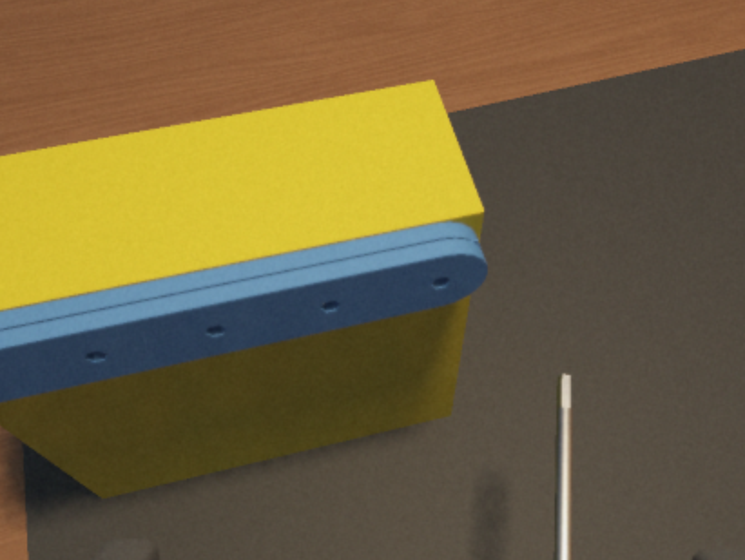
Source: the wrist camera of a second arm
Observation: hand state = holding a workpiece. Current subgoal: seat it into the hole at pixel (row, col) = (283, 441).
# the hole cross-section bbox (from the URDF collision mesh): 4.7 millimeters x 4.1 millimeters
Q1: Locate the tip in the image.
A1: (564, 376)

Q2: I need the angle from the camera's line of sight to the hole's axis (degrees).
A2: 59.3

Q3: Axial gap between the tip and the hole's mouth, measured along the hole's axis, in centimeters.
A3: 2.39 cm

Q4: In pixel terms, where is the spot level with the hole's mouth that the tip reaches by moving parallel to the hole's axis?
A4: (536, 304)

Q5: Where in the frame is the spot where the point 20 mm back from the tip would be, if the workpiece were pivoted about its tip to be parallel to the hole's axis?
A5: (591, 443)

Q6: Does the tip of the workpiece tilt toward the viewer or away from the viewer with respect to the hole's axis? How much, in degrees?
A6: 6.5 degrees away

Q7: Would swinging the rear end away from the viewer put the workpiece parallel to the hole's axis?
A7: Yes

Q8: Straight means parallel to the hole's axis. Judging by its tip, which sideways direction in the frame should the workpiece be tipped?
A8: Left

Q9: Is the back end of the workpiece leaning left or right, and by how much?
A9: Left, 20.0°

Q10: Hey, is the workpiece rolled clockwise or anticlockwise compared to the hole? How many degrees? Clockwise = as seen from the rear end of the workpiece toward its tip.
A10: Can't tell exactly from this view: somewhere between 31.0 degrees clockwise and 18.0 degrees anticlockwise. I'd look again from closer, or from another side.

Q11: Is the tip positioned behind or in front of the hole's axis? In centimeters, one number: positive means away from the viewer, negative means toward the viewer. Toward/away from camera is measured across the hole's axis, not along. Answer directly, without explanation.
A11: 3.06
